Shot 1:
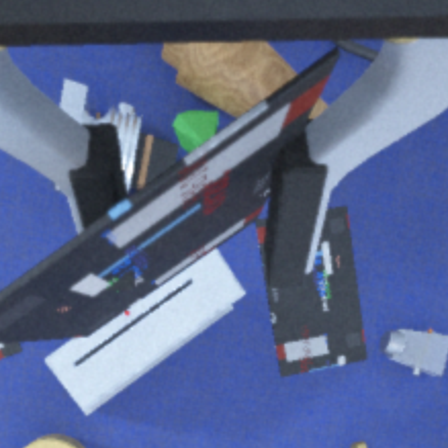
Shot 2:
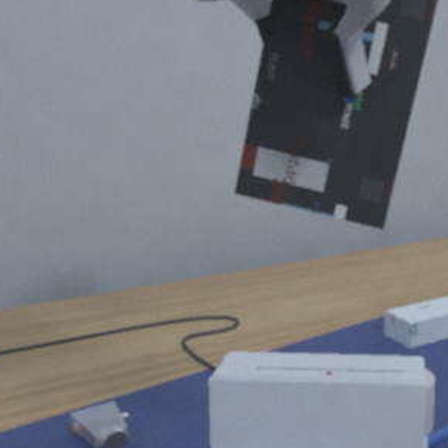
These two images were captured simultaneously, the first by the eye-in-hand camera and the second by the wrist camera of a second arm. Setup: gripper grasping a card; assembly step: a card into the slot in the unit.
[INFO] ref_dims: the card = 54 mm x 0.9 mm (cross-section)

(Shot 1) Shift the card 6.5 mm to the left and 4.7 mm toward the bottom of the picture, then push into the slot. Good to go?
No. Swing the card's upper end 10 degrees to the right and 6 degrees toward the top of the picture, pivoting on its leading end. Twist it 2 degrees anticlockwise, as seen from its upper end. Then make that move, and slide it straight in.
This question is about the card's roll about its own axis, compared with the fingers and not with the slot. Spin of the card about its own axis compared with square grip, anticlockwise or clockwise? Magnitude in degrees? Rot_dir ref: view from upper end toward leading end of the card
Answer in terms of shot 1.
anticlockwise, 32 degrees
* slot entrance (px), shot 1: [134, 322]
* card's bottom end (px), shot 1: [169, 278]
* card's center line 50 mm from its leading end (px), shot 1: [152, 252]
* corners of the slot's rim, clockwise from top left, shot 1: [73, 362], [190, 278], [192, 283], [77, 366]
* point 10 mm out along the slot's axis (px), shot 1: [135, 319]
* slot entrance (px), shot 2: [330, 369]
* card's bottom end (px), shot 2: [309, 211]
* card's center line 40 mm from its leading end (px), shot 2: [333, 99]
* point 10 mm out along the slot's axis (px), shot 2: [330, 343]
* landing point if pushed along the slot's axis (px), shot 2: [308, 368]
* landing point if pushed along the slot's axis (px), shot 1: [151, 310]
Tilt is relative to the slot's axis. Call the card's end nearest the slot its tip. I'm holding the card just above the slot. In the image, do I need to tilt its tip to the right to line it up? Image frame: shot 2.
Yes
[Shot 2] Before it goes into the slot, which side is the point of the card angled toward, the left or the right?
It's angled toward the left.
